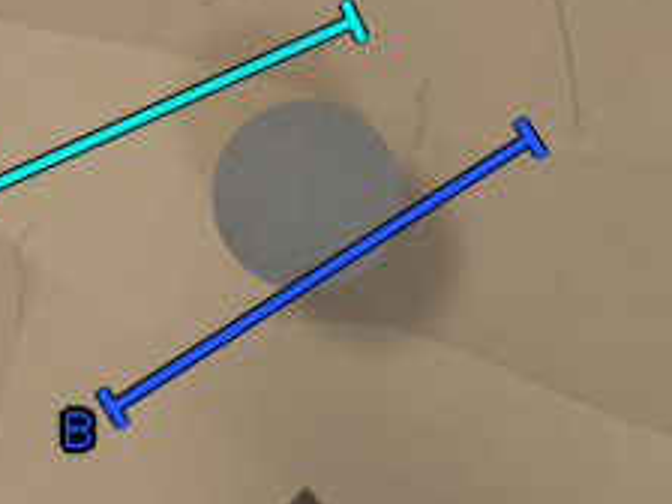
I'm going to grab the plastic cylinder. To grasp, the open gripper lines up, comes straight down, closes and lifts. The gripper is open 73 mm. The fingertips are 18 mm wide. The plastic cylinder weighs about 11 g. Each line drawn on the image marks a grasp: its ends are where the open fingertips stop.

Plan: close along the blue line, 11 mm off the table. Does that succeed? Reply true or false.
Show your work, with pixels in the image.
Open fingertips: (112, 408) and (530, 137)
Way in: clear.
The fingers overlap it by 10 mm from their tips.
Width at the pads: 25 mm
Once gripped, the pads press on it about 15° from head-on.
Weight: about 11 g
Center of mass: (307, 193), 8 mm horizontally from the middle of where it's gripped
The pads can hold that.
Answer: true
